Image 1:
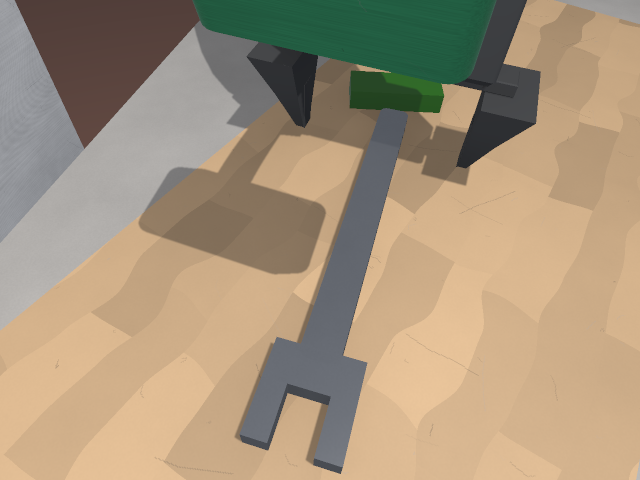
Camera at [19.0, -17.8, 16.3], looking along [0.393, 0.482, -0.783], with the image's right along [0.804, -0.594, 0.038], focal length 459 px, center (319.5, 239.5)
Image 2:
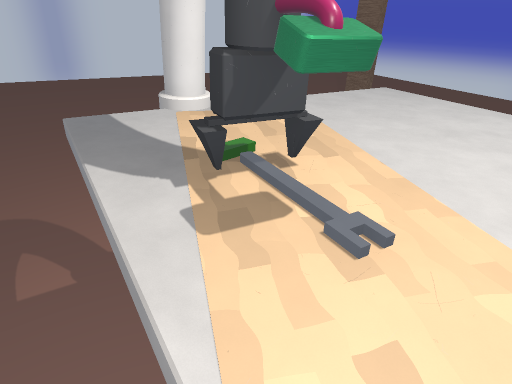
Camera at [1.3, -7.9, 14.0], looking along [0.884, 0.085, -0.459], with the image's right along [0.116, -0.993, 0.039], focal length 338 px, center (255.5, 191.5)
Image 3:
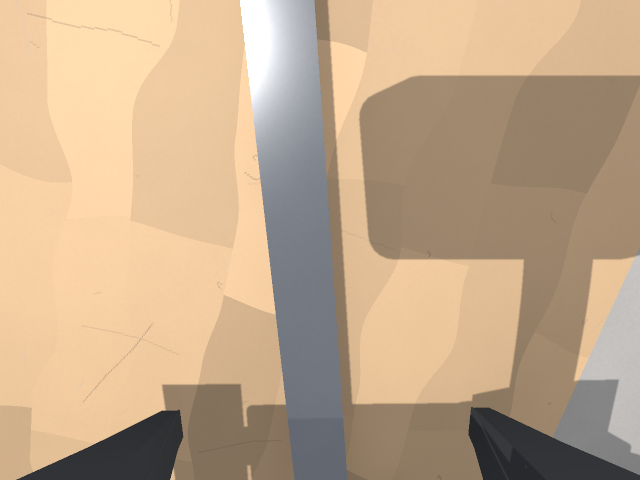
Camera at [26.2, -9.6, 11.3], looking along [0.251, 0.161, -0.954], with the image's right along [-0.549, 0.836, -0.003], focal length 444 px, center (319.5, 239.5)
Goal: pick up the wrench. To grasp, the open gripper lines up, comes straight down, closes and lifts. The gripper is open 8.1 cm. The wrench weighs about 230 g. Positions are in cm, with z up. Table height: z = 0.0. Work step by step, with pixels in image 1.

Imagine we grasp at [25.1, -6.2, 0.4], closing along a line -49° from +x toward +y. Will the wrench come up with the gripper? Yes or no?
Open fingertips: [175, 216] and [350, 250]
Their height above the table: 0.4 cm
Way in: a finger hits the wrench at [353, 236].
Answer: No
